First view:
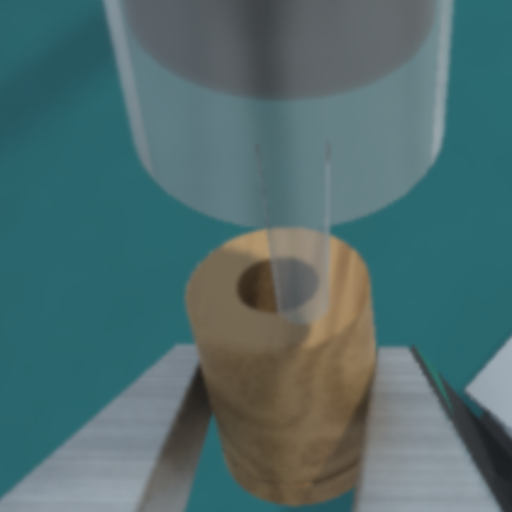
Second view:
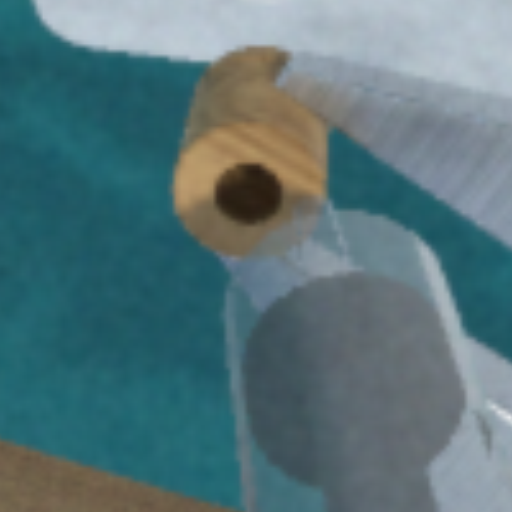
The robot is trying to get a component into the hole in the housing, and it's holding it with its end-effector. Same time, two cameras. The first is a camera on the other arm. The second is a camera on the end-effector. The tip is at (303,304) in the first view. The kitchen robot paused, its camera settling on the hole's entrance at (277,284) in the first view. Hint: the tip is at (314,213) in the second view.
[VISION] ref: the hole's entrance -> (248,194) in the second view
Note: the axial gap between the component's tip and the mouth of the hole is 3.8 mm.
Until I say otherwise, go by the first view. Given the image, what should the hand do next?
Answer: Swing the component's tail end 3° left and 7° farther from the camera, pivoting on its tip. Move the component 2 mm left and 7 mm farther from the camera. Then slide it straight in.
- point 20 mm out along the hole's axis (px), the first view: (247,104)
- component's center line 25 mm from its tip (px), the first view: (288,77)
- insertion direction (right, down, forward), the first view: [-0.02, 0.70, 0.71]
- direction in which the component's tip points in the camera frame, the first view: [-0.09, 0.62, 0.78]
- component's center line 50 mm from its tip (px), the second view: (375,485)
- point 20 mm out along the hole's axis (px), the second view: (235,283)
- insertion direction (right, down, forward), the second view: [0.02, -0.47, 0.88]
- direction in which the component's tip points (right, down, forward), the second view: [-0.12, -0.46, 0.88]
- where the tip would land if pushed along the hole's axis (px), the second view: (315,197)
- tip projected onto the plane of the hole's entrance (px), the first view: (307,334)
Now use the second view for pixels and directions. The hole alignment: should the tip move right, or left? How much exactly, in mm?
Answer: left, 7 mm
